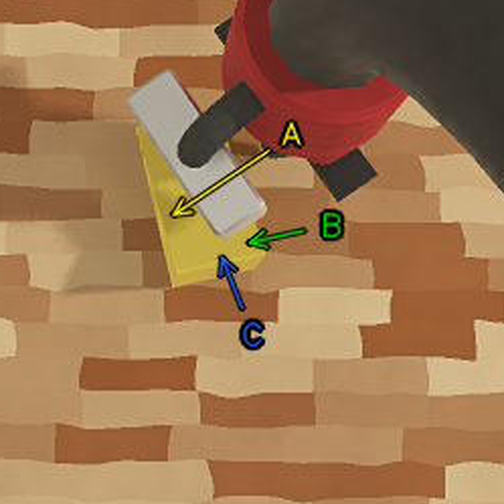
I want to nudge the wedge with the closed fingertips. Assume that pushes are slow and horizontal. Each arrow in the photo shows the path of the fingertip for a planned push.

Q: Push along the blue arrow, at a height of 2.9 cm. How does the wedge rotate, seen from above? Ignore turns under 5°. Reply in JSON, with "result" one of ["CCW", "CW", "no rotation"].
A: {"result": "no rotation"}
